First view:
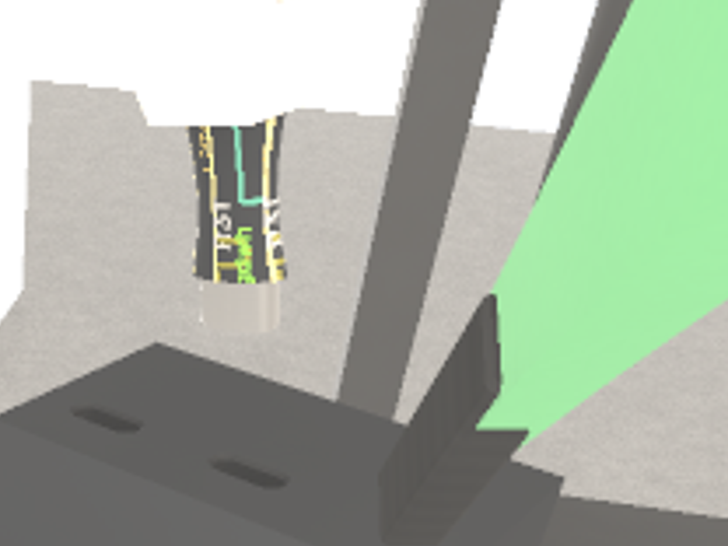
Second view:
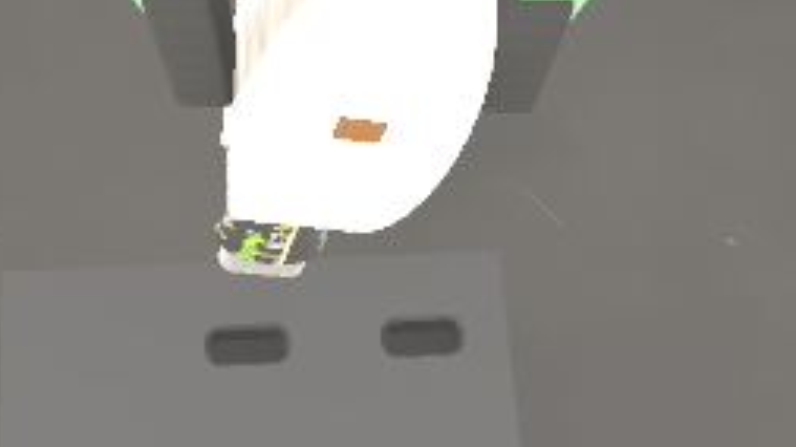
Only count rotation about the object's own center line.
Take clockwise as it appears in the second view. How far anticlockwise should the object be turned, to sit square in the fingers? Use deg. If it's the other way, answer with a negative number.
-2
